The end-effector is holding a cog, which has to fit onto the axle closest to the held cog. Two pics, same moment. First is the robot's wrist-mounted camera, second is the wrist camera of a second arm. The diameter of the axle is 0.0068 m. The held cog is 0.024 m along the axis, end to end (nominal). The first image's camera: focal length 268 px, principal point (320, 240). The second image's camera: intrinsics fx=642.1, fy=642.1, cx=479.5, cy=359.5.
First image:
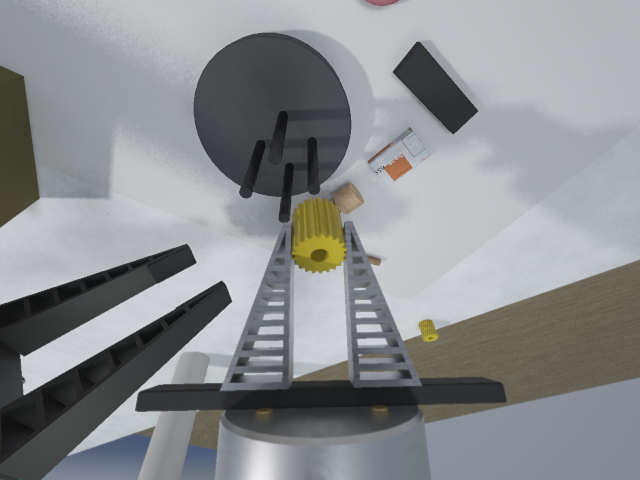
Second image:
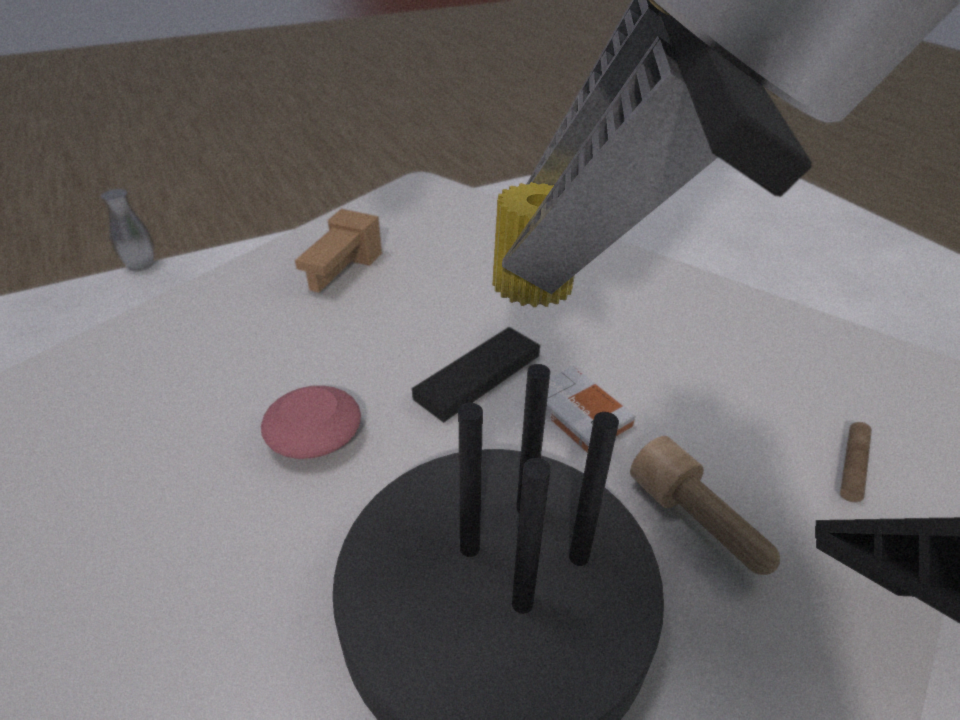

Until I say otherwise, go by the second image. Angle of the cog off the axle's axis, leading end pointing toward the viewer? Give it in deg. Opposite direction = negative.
1.7
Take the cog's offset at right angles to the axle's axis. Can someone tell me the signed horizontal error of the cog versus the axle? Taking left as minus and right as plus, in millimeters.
-4 mm
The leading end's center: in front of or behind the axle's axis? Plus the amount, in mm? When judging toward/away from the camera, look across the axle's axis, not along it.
0 mm
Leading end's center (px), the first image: (316, 216)
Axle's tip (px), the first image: (314, 189)
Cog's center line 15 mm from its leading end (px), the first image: (318, 239)
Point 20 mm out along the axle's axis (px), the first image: (314, 211)
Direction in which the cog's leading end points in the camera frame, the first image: [-0.07, -0.68, 0.73]
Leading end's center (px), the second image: (532, 284)
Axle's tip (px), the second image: (538, 371)
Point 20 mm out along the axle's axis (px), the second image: (544, 316)
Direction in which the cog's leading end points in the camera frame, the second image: [-0.04, 0.78, 0.63]
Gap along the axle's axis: 30 mm
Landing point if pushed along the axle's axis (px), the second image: (525, 369)
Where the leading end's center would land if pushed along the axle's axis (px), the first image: (314, 182)
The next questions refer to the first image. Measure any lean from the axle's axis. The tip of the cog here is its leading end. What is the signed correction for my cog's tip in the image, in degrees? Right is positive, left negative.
1.7°
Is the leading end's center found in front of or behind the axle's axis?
In front
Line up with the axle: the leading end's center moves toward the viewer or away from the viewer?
Away
